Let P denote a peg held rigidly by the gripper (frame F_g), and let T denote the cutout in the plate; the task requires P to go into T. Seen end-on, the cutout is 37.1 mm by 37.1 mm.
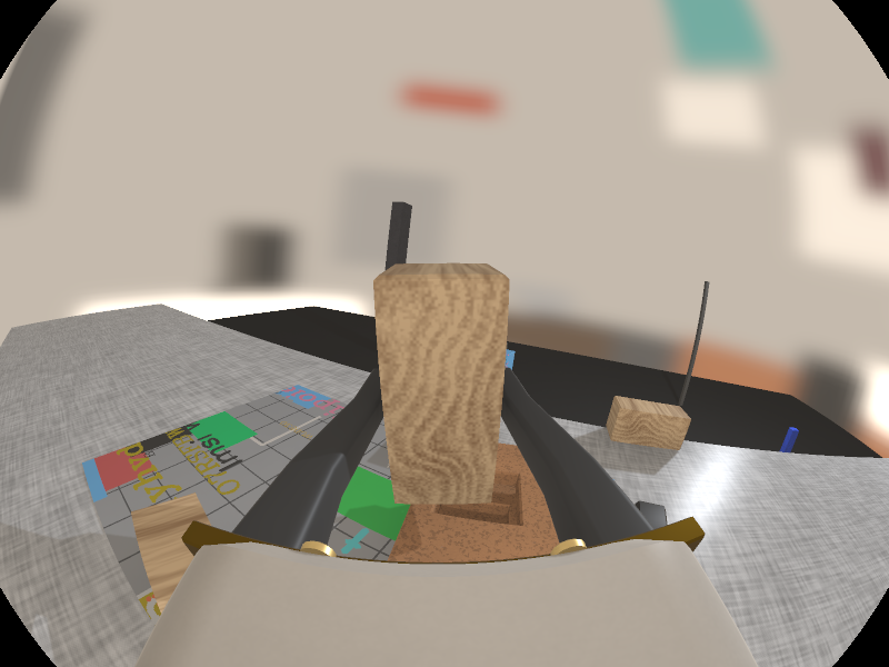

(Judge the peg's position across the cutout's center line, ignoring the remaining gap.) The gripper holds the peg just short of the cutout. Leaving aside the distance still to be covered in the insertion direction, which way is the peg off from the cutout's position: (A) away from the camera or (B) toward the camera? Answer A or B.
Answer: B
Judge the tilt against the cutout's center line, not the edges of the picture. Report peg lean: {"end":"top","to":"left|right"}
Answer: {"end":"top","to":"left"}
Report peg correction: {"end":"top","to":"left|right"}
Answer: {"end":"top","to":"right"}
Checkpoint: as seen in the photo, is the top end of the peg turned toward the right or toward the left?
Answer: left
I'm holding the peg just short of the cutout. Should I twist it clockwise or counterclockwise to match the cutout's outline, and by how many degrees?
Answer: Clockwise, 10 degrees.
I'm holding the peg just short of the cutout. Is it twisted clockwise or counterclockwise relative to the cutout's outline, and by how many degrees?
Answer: Counterclockwise, 10 degrees.
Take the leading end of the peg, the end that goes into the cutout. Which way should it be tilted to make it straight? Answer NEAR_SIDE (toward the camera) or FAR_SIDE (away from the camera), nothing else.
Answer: NEAR_SIDE
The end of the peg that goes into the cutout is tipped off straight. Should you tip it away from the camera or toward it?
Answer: toward
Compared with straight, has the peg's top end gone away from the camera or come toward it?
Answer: Toward
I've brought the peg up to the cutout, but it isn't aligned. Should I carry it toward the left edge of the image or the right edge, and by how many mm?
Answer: The right edge, 18 mm
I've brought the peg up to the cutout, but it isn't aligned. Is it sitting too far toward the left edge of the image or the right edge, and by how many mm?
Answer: The left edge, 18 mm
